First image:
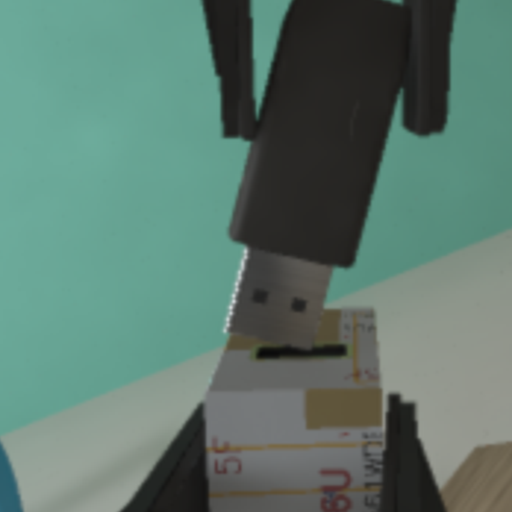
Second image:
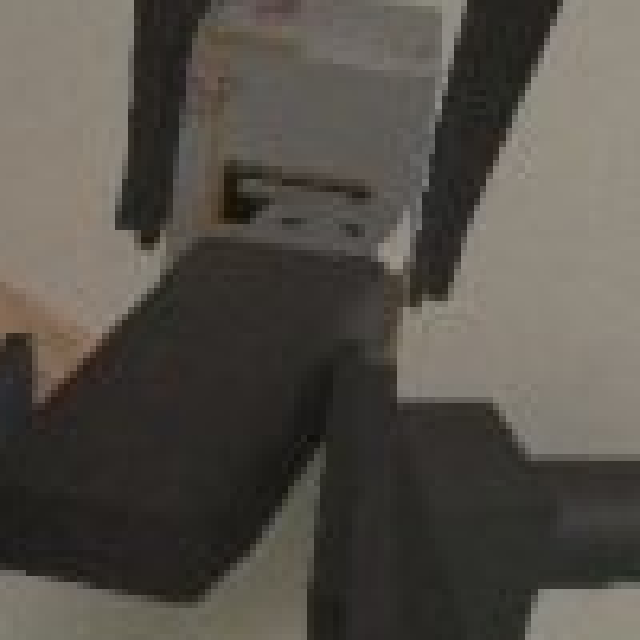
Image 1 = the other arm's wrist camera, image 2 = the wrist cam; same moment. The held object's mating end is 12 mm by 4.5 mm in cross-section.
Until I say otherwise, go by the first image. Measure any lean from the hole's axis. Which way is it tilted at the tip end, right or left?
left
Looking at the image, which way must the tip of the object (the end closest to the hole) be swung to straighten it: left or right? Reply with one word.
right
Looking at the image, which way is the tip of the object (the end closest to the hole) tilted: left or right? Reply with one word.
left
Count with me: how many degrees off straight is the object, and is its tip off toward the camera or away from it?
8 degrees, toward the camera.
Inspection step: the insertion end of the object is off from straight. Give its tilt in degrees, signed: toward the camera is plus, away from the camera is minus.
8°
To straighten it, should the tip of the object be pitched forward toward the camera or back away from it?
The tip should be pitched back away from the camera.
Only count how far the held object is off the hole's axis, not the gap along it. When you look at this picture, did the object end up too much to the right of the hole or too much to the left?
left
